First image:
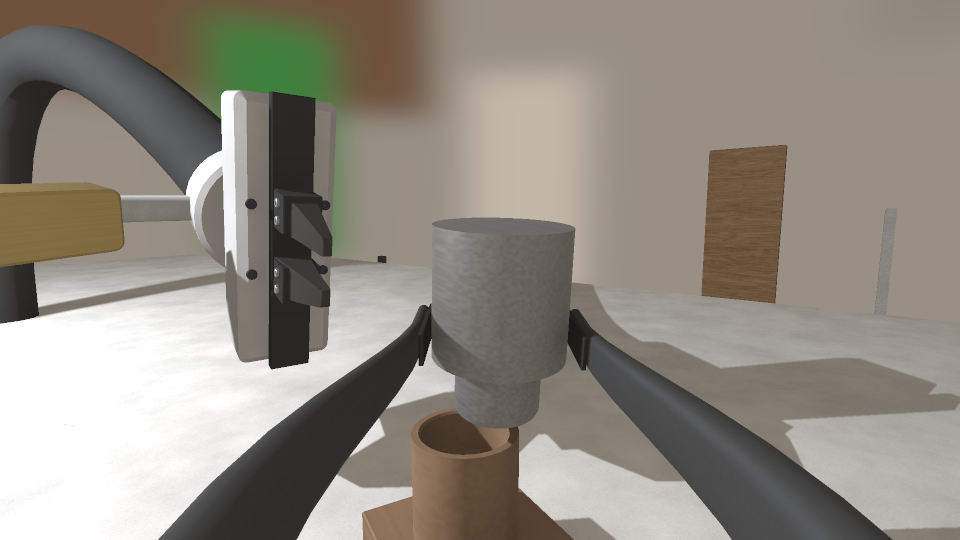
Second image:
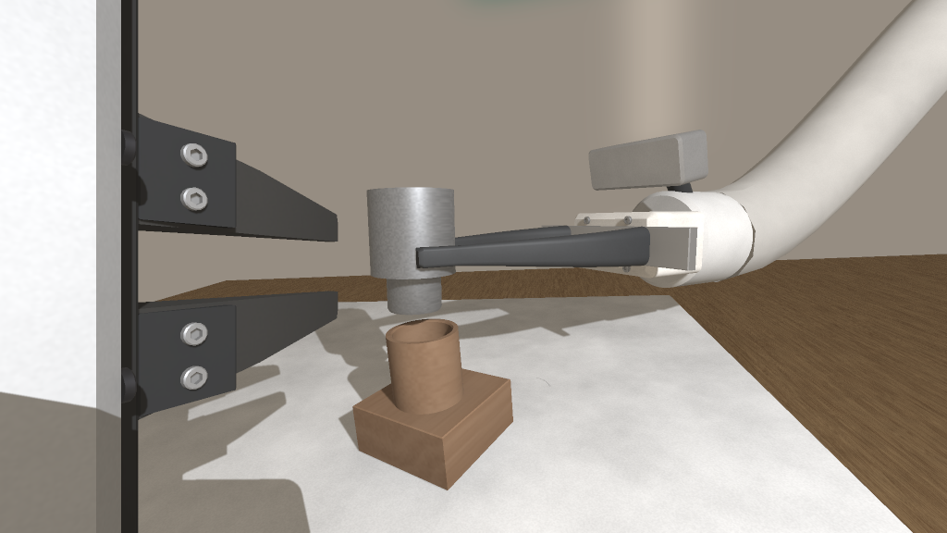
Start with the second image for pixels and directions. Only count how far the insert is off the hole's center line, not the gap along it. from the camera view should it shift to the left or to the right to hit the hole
to the right

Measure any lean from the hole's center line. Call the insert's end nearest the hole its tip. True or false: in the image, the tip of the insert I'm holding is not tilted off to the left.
False

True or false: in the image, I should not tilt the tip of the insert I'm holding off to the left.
True

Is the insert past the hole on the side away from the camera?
Yes

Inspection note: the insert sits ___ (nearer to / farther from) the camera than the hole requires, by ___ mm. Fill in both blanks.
Farther from, 9.7 mm

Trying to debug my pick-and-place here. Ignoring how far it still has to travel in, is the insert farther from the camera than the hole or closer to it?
Farther

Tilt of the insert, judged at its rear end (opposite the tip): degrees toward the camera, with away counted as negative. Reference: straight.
-3°

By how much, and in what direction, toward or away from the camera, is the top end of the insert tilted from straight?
3° away from the camera

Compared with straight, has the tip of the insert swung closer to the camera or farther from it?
closer
